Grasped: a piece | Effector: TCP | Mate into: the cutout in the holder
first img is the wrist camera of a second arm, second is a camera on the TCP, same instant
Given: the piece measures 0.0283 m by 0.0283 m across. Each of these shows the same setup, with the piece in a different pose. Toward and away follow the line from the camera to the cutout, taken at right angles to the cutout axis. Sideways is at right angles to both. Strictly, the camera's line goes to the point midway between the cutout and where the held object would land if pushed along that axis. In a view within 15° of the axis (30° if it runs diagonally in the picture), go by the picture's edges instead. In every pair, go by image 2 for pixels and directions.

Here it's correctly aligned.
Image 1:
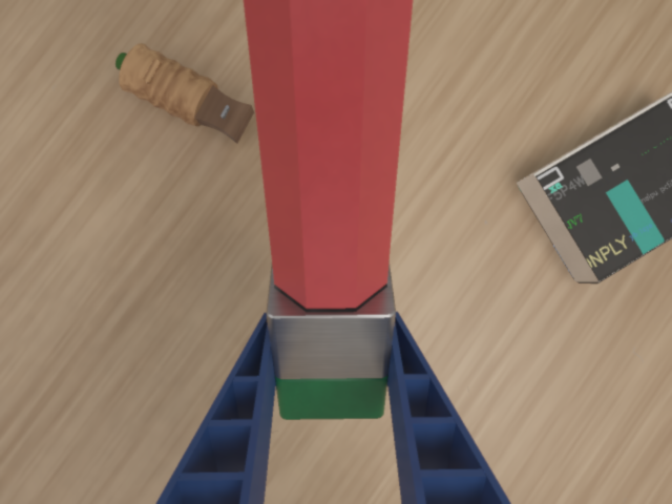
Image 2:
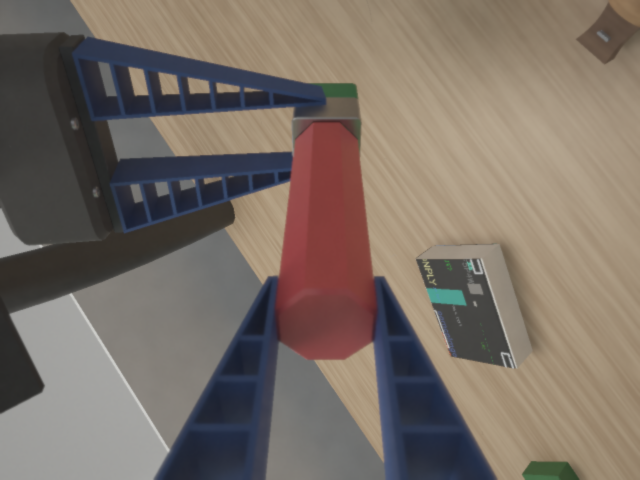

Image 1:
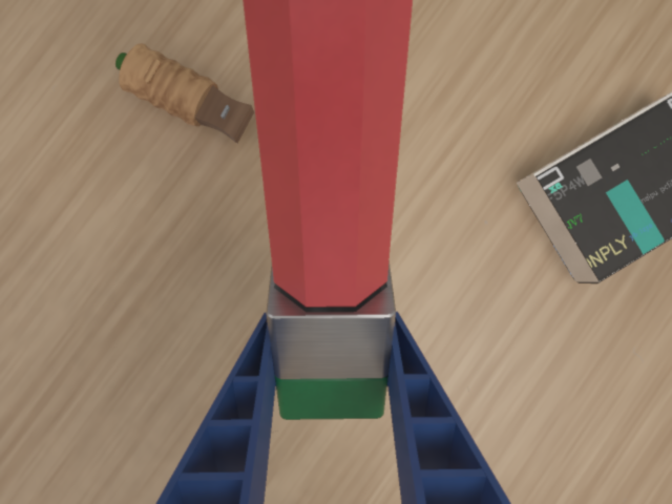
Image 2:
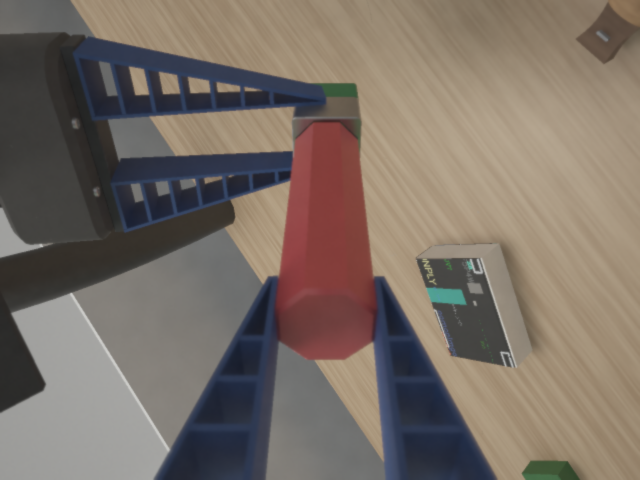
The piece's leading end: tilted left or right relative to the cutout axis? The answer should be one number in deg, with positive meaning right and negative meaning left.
0.0
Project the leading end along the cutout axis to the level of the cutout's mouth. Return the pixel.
[326, 149]
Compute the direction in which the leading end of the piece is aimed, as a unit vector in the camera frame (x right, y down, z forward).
[0.01, -0.59, 0.81]

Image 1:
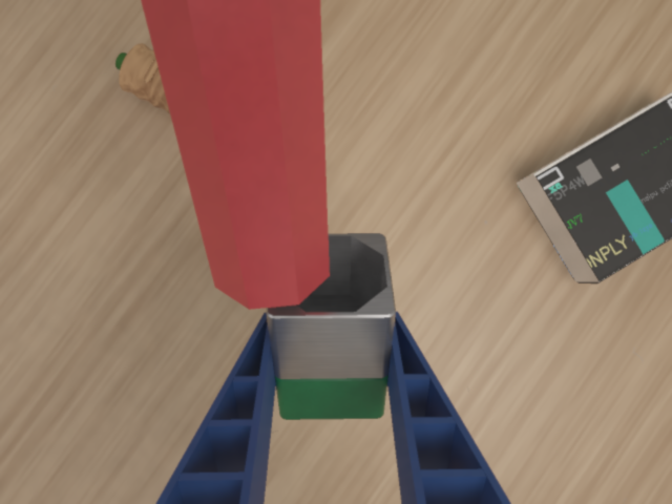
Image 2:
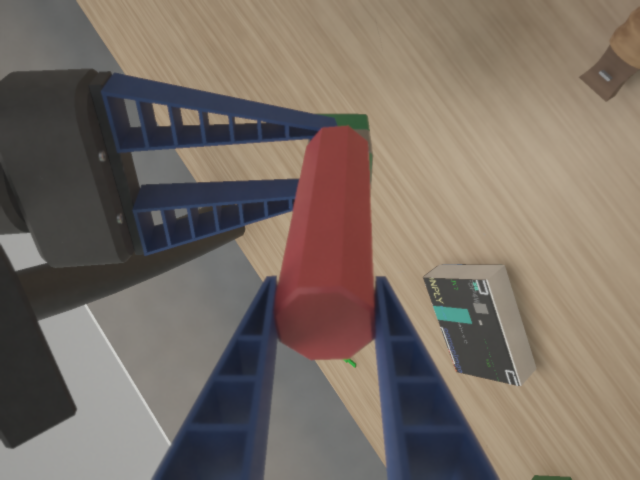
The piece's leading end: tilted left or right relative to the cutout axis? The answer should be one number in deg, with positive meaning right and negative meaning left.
2.2
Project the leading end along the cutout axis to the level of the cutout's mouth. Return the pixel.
[338, 152]
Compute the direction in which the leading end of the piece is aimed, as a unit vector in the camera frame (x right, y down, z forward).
[0.06, -0.57, 0.82]

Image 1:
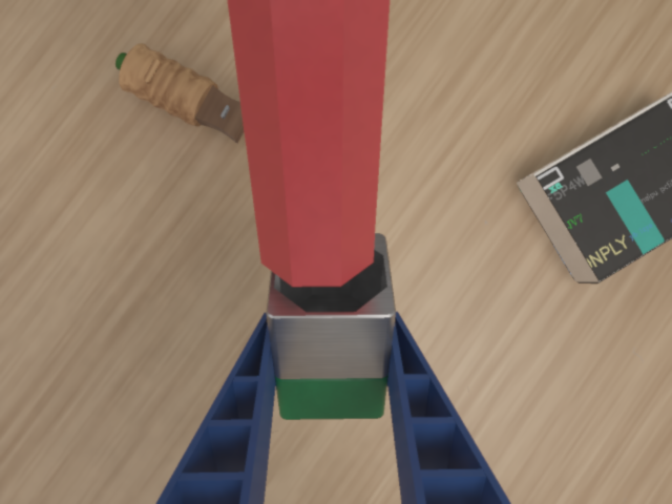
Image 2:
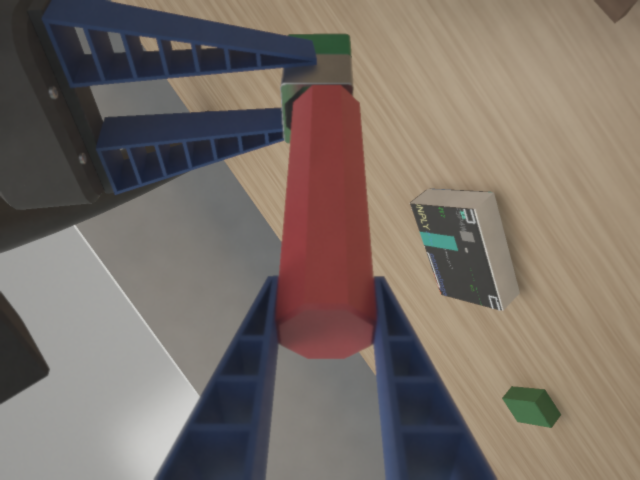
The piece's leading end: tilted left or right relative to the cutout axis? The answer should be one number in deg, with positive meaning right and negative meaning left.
0.0
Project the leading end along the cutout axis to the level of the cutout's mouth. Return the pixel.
[326, 108]
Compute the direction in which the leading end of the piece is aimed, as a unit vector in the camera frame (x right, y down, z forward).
[0.01, -0.74, 0.68]

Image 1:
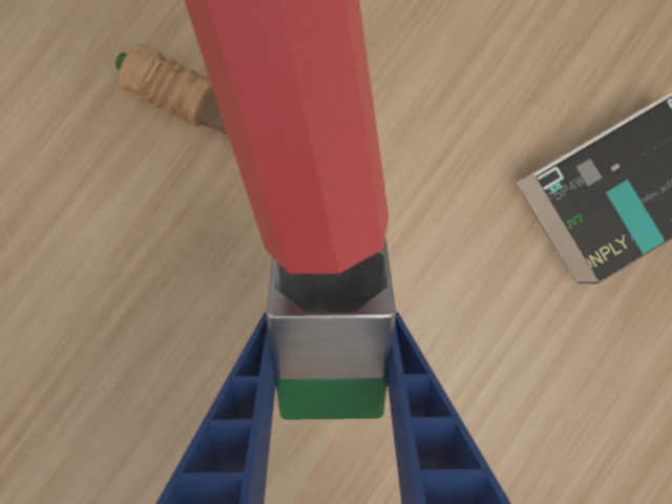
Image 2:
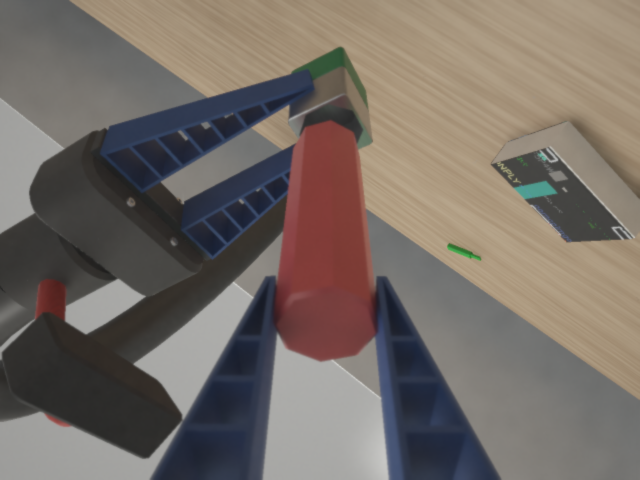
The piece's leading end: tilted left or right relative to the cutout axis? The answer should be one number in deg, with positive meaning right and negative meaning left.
0.7
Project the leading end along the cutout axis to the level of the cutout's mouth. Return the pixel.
[326, 133]
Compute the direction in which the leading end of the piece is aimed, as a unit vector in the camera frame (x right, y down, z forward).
[0.01, -0.59, 0.81]

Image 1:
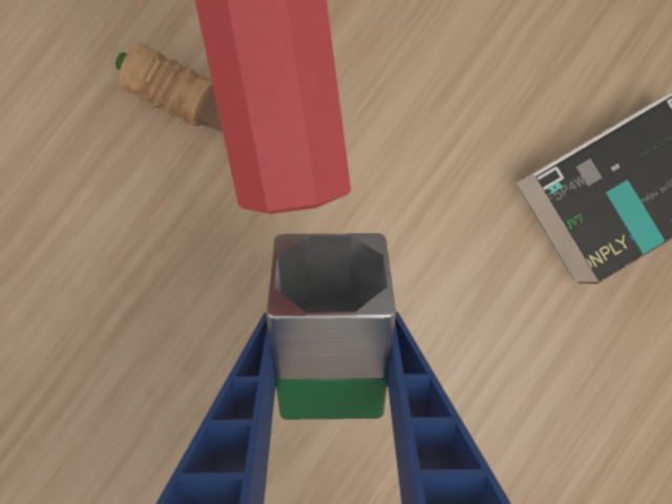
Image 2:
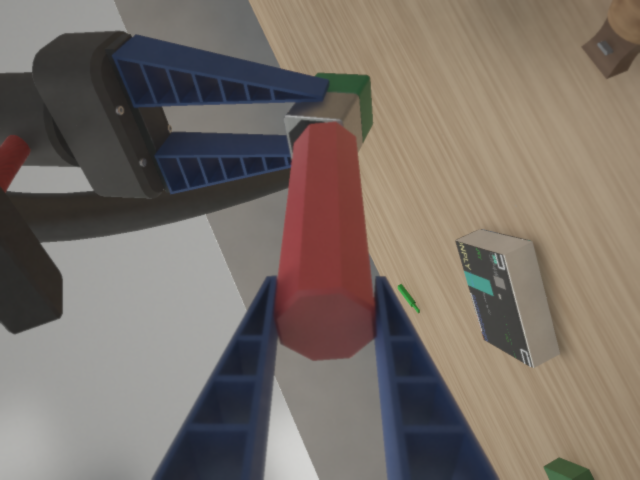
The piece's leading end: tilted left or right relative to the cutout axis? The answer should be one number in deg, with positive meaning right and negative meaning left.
-12.8
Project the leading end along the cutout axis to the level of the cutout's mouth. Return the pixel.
[337, 132]
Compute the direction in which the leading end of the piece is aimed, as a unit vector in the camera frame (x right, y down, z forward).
[0.01, -0.59, 0.81]
